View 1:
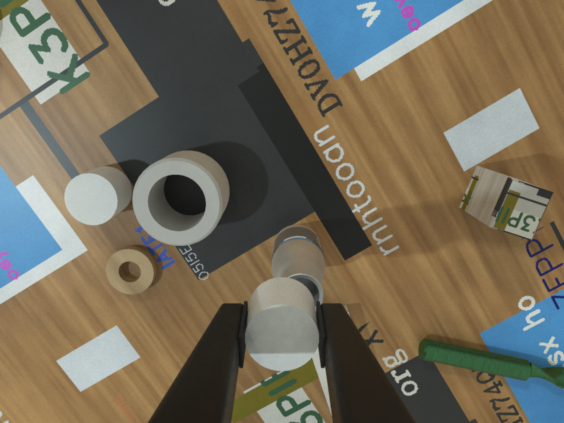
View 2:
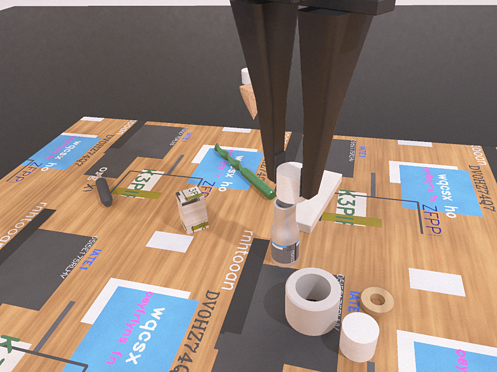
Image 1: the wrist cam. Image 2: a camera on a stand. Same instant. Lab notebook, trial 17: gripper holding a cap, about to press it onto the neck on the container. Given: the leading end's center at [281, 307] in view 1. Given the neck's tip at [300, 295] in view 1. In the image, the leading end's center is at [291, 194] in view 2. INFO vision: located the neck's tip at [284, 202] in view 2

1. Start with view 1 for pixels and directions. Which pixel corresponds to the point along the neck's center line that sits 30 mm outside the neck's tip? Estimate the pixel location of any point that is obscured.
[303, 337]
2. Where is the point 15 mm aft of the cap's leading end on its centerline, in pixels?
[281, 330]
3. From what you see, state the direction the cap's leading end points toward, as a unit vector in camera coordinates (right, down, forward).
[0.00, -0.27, 0.96]
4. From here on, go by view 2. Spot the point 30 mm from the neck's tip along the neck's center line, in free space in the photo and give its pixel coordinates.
[285, 165]
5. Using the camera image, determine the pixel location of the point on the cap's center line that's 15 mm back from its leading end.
[292, 176]
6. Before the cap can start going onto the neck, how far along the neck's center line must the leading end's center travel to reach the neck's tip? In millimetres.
9.4 mm
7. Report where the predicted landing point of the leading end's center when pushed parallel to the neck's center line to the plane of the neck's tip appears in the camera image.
[291, 205]
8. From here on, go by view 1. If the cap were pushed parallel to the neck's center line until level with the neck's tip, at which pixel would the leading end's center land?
[282, 295]
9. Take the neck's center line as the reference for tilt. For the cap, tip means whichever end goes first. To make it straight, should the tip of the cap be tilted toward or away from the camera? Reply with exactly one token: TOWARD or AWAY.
AWAY
